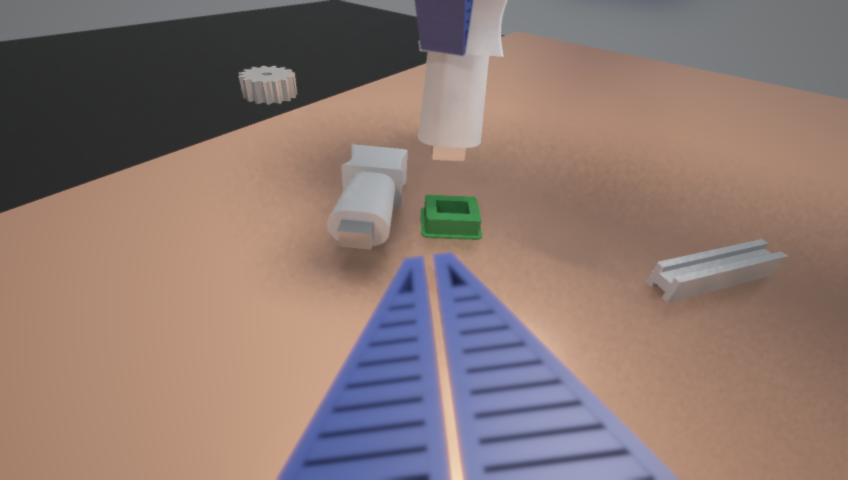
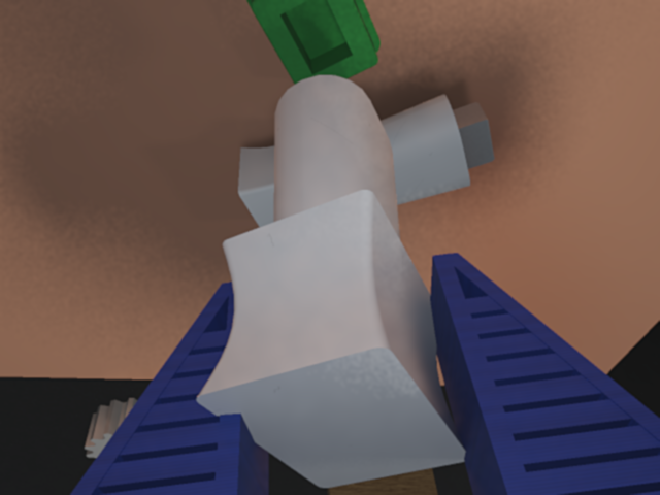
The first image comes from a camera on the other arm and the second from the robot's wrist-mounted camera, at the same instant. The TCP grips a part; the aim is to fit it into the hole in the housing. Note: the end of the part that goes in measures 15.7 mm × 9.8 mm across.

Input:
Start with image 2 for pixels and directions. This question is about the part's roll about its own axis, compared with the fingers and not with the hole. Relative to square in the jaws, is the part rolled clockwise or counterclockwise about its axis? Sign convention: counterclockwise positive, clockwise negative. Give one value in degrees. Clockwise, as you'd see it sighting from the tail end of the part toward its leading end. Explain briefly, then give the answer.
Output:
Across its leading end, its midline runs from (316, 123) to (353, 107)
Square in the fingers, that would run from (314, 117) to (355, 113)
So it's rolled about 20° counterclockwise
Final answer: 20
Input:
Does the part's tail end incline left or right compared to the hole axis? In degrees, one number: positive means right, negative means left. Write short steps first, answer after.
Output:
Leading end at (334, 115)
50 mm back along its center line: (341, 289)
If it were straight, that would be at (362, 281)
The difference has a component of 22.0 px left
At about 6.26 px/mm, that's 22.0 / 6.26 = 3.5 mm
Its tail end leans asin(3.5 / 50) = 4° that way, so its leading end points right
Final answer: -4
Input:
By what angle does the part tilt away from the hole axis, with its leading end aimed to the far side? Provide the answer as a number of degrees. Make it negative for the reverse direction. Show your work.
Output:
Leading end at (334, 115)
50 mm back along its center line: (341, 289)
If it were straight, that would be at (362, 281)
The difference has a component of 4.6 px to the far side
At about 4.08 px/mm, that's 4.6 / 4.08 = 1.1 mm
Its tail end leans asin(1.1 / 50) = 1° that way, so its leading end points to the near side
Final answer: -1
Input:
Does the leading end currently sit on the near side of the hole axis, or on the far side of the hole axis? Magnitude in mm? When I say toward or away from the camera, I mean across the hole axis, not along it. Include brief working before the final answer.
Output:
Image 2: leading end at (334, 115), hole at (317, 35)
Image 1: leading end at (447, 156), hole at (452, 206)
Let g be the gap along the axis, d the offset away from image 2's camera, and s the offset to the right in image 2
s ≈ 0.9 mm
In image 2 it looks 17.0 mm out along the axis: 0.4 g + 0.92 d - 0.01 s = 17.0
In image 1 it looks 24.3 mm out along the axis: 0.83 g + 0.08 d - 0.55 s = 24.3
Solving: g = 29.3 mm, d = 5.7 mm
Final answer: far side, 5.7 mm
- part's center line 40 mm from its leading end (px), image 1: (456, 71)
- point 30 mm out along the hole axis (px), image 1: (459, 156)
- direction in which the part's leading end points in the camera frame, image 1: [-0.07, 0.82, 0.57]
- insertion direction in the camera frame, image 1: [-0.07, 0.77, 0.63]
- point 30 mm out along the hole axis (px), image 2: (326, 94)
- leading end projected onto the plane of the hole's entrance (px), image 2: (324, 56)
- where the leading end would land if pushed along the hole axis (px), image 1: (441, 205)
